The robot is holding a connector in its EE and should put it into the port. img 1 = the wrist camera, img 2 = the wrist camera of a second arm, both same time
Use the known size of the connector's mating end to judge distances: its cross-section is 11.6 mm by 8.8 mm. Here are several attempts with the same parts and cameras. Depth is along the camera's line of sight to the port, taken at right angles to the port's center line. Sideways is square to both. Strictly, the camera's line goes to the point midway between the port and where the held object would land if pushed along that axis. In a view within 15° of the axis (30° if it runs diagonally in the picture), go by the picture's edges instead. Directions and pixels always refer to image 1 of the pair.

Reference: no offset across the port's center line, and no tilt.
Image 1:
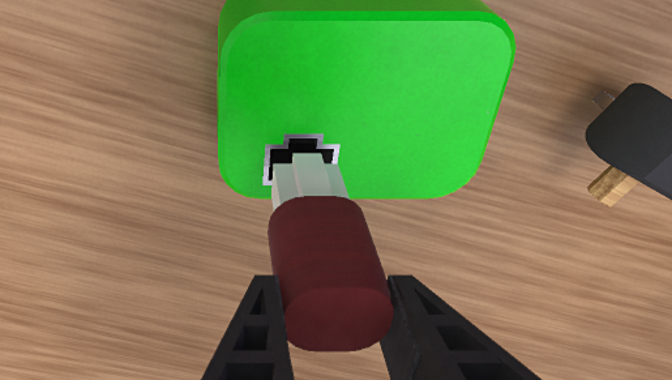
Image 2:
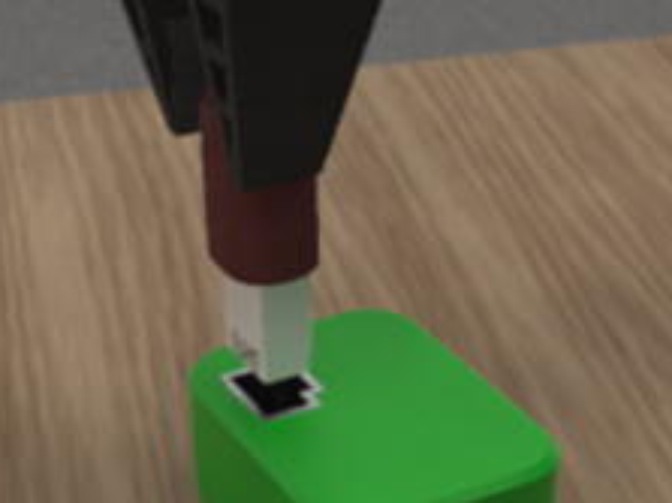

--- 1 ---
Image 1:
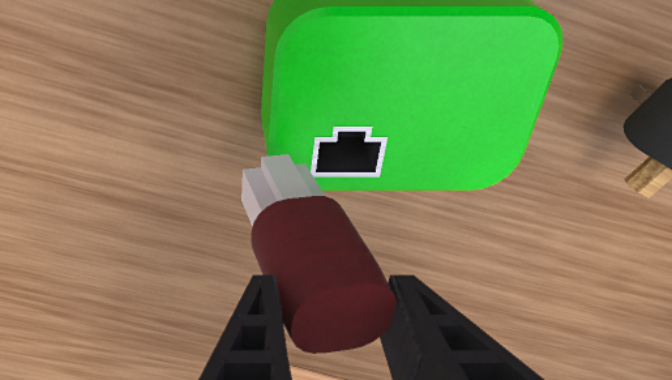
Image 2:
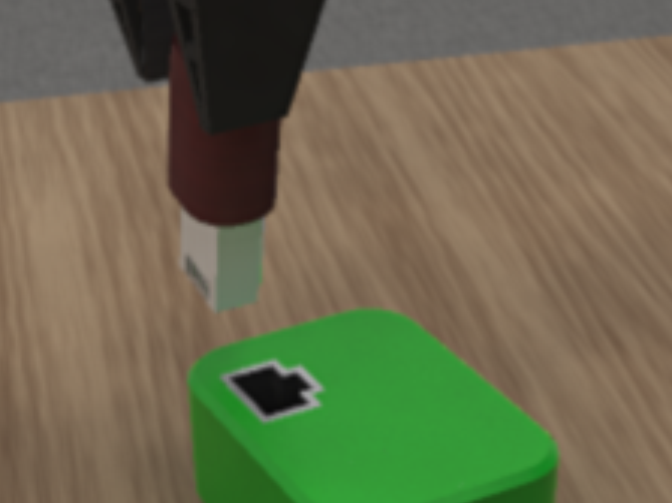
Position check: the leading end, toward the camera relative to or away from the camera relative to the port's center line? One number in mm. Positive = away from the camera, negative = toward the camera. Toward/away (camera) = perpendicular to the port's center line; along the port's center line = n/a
-5.1

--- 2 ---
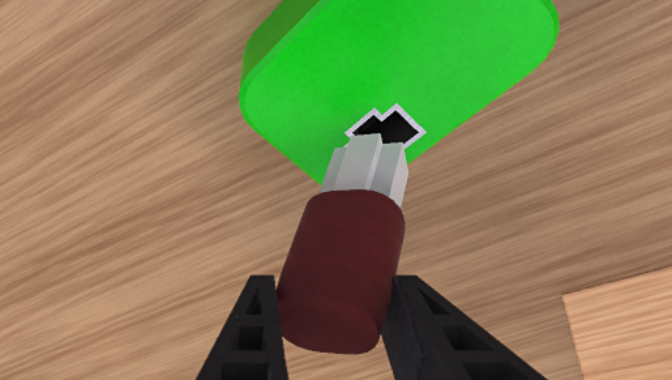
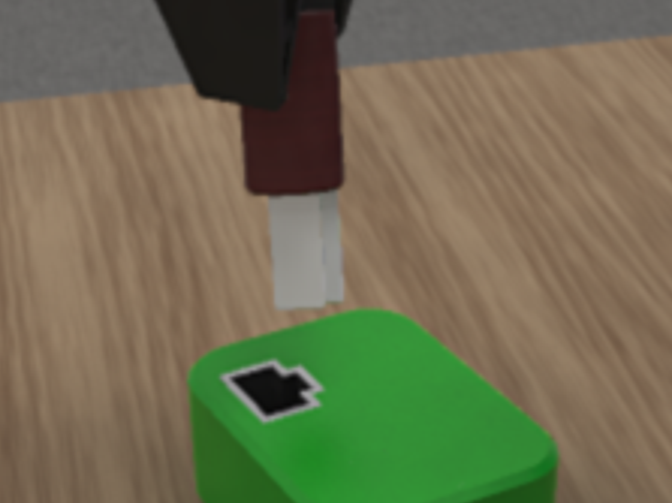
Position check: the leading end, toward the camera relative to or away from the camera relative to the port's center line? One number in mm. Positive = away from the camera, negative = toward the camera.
-4.8
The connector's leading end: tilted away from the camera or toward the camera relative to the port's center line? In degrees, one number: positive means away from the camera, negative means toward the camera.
-2

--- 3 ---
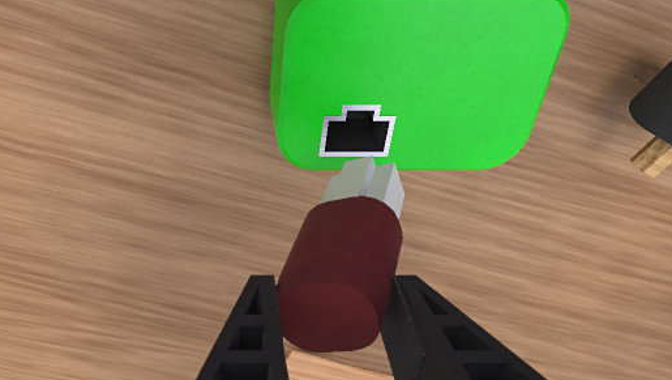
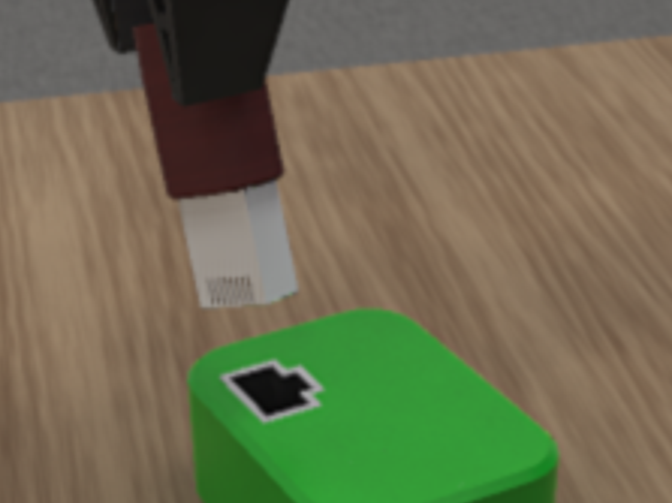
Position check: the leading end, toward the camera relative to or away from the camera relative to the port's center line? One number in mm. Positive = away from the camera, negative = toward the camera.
1.7
